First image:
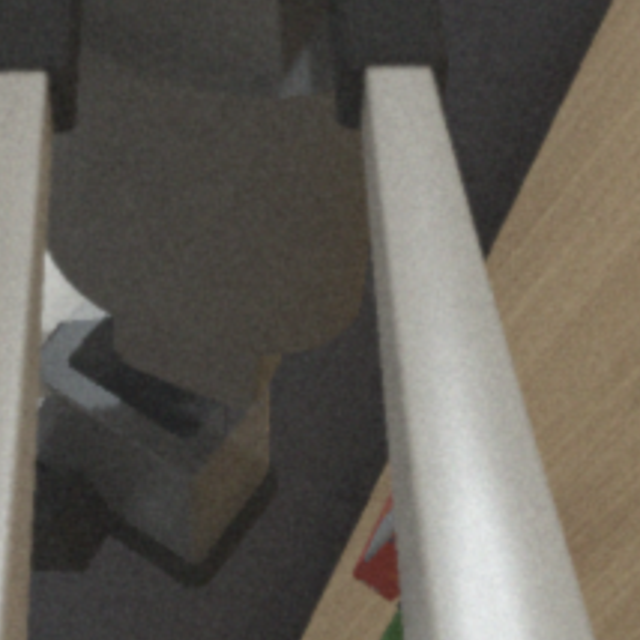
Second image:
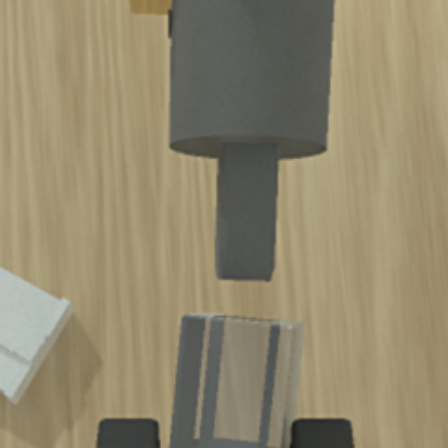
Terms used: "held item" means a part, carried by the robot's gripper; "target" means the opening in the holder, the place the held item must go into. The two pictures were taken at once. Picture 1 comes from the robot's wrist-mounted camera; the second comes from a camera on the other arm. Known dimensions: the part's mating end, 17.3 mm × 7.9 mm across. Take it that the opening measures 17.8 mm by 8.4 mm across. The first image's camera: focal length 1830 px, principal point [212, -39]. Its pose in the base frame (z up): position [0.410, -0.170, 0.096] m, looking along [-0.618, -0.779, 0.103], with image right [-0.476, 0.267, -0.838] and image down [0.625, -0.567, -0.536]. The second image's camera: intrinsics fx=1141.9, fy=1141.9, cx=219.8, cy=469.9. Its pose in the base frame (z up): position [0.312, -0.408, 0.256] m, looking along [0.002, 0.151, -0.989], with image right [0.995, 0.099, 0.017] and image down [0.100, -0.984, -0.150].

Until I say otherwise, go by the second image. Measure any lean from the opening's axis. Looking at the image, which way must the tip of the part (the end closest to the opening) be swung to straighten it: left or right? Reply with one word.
left
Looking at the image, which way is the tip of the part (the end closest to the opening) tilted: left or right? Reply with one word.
right
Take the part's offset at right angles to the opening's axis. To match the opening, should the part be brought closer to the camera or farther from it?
Closer
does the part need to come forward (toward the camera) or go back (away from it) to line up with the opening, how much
forward, 6.0 mm
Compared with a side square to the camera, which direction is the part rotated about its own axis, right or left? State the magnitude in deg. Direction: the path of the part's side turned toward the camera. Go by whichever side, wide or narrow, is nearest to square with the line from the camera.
4 deg right
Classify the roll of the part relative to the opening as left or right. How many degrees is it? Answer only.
11 deg right
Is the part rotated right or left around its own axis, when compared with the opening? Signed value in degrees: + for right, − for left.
11
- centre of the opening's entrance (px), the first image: [146, 376]
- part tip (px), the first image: [197, 364]
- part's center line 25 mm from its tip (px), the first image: [200, 216]
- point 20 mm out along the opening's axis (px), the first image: [141, 273]
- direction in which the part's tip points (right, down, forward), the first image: [-0.02, 0.75, 0.66]
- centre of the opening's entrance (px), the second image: [247, 318]
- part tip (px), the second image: [242, 280]
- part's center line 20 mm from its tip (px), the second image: [247, 139]
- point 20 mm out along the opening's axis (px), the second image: [262, 175]
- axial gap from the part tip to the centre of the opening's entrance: 0.53 cm
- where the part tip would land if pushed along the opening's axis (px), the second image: [239, 316]
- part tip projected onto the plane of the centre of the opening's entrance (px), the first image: [198, 390]
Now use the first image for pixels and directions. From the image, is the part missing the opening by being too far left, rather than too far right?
No
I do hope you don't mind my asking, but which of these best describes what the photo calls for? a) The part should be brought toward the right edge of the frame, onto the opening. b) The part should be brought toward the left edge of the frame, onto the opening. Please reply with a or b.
b
